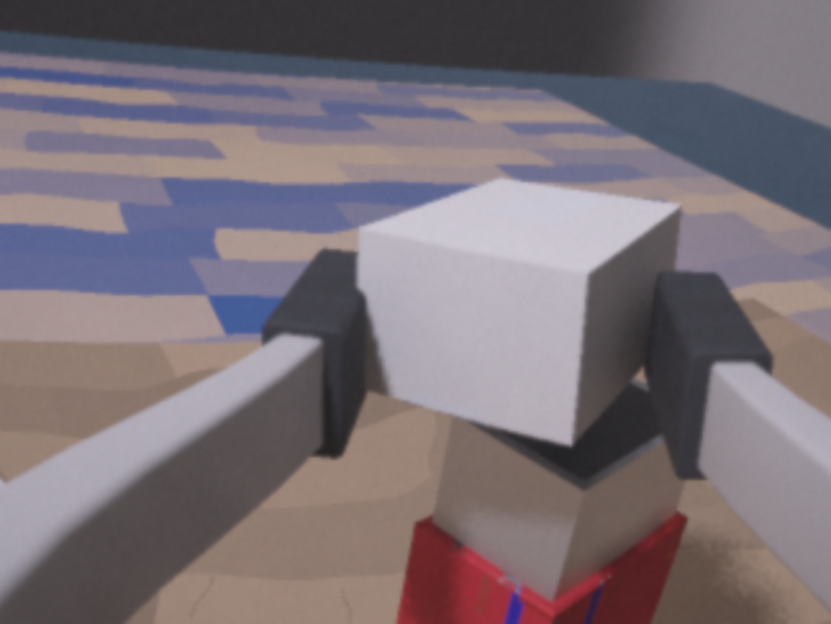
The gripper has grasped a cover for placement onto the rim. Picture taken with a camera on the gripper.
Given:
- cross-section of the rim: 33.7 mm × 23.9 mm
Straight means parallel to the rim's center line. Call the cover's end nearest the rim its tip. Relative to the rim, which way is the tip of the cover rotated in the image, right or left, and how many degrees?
Right, 7 degrees
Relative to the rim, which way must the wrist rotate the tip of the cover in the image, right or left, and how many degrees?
Left, 7 degrees
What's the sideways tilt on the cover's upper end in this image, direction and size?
Left, 7°
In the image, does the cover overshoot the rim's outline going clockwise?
No.
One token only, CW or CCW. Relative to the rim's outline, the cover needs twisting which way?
CW
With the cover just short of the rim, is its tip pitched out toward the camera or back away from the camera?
Out toward the camera
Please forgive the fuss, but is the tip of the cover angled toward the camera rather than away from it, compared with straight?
Yes
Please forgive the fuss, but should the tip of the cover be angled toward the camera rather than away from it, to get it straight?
No
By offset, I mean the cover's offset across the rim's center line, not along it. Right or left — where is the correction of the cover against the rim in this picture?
Right
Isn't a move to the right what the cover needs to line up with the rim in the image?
Yes
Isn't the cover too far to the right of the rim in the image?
No
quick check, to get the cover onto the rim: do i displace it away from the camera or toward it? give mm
away from the camera, 11.9 mm
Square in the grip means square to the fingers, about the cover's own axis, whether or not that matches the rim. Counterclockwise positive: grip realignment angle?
+24°
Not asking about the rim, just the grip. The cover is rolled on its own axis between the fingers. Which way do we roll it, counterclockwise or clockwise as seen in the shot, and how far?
Counterclockwise, 24°
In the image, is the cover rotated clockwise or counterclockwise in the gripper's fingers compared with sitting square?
clockwise
